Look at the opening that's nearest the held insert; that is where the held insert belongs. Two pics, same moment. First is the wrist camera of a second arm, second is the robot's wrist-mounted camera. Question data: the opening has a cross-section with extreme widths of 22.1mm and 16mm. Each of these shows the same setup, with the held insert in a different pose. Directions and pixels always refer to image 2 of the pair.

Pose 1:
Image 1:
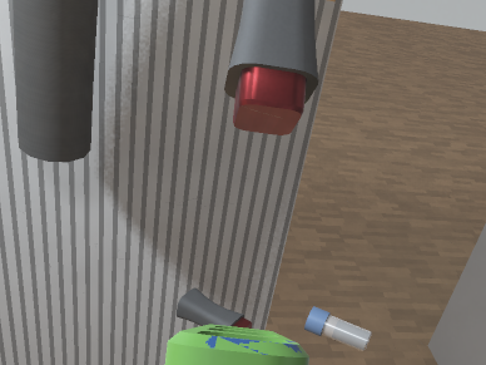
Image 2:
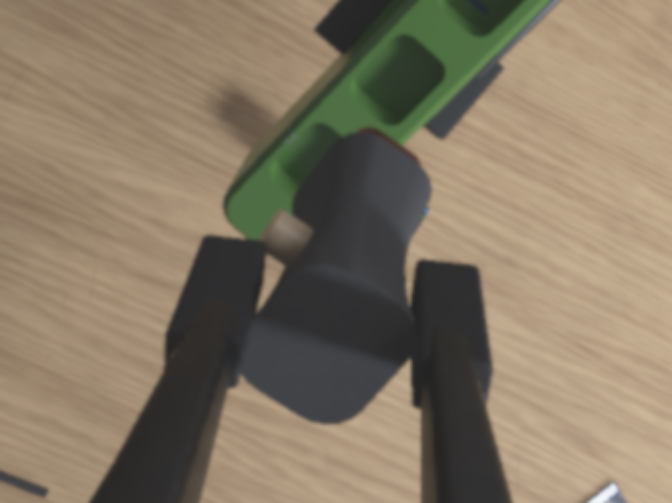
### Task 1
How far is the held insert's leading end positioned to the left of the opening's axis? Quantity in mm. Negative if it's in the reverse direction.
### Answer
1
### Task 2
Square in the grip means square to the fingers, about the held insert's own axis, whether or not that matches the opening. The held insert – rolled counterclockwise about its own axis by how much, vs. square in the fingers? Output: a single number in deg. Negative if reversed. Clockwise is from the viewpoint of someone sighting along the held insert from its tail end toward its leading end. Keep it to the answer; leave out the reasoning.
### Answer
-29
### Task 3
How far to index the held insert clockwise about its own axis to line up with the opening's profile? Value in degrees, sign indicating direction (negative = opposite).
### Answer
6
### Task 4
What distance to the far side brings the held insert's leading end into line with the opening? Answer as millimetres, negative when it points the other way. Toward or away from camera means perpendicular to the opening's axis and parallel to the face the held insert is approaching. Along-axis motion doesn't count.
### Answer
-2
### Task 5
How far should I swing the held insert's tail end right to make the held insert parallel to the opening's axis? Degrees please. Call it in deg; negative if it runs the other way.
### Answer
-1
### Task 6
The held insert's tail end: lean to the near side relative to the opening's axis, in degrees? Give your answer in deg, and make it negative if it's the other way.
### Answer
0
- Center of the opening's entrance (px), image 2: [397, 81]
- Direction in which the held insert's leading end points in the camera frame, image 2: [0.09, -0.37, 0.92]
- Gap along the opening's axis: 51 mm

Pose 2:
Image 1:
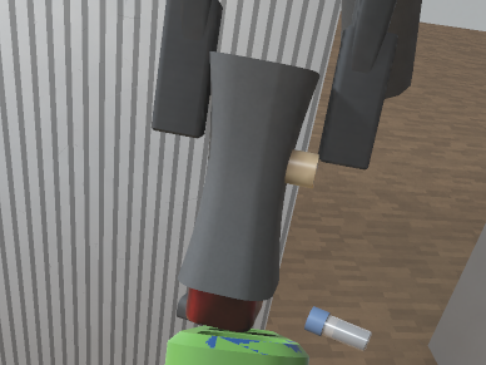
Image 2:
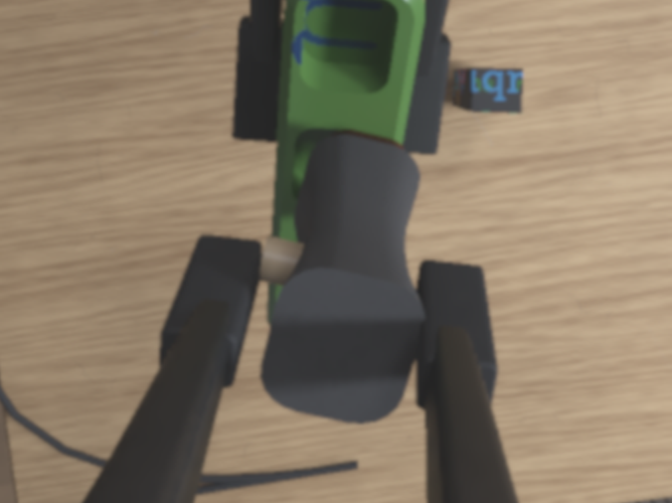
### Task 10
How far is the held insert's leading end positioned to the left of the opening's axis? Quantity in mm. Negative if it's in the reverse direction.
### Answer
-5
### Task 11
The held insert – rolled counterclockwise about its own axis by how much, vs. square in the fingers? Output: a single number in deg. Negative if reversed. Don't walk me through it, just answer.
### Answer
-7
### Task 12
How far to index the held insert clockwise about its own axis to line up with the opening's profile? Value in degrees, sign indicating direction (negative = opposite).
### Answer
-7
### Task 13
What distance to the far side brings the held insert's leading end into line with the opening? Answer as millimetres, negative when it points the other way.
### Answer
1
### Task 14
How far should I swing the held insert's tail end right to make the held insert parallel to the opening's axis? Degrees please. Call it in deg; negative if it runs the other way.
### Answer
2
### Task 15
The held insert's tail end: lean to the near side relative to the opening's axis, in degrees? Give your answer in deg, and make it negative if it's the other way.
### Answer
20
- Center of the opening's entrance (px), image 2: [334, 169]
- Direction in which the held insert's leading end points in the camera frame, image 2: [0.02, -0.37, 0.93]
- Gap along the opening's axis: 4 mm

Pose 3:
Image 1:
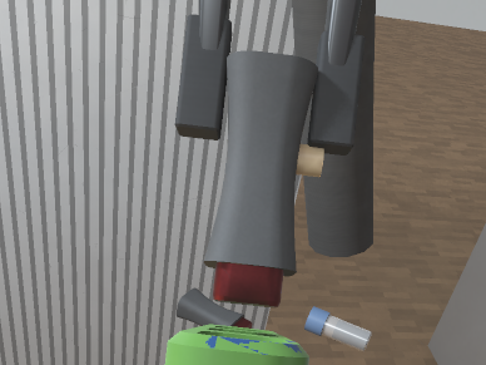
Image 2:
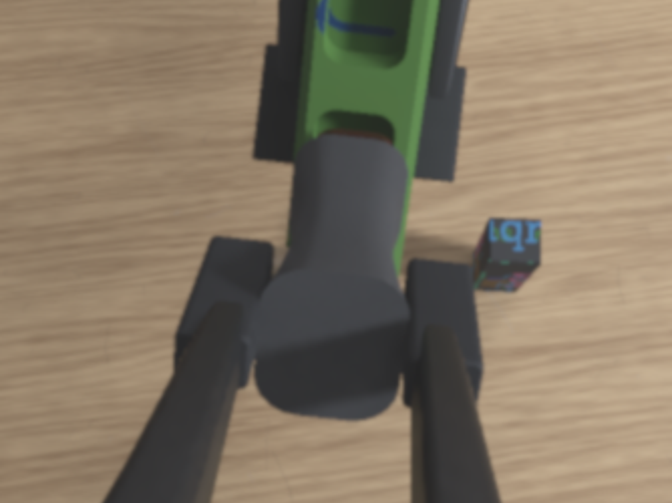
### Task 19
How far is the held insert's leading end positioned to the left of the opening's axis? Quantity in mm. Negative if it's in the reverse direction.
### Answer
0
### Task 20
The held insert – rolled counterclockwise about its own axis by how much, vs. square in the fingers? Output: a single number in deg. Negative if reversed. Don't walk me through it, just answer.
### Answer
0
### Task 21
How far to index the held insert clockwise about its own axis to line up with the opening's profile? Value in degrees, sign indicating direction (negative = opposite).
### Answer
0
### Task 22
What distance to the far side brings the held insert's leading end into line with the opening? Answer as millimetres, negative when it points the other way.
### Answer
0
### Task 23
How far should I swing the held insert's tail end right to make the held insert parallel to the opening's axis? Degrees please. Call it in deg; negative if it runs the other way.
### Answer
0
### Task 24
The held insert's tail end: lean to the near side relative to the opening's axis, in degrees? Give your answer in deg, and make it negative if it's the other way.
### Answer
0
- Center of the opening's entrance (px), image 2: [351, 162]
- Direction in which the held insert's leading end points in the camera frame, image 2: [0.02, -0.37, 0.93]
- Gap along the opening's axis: 7 mm
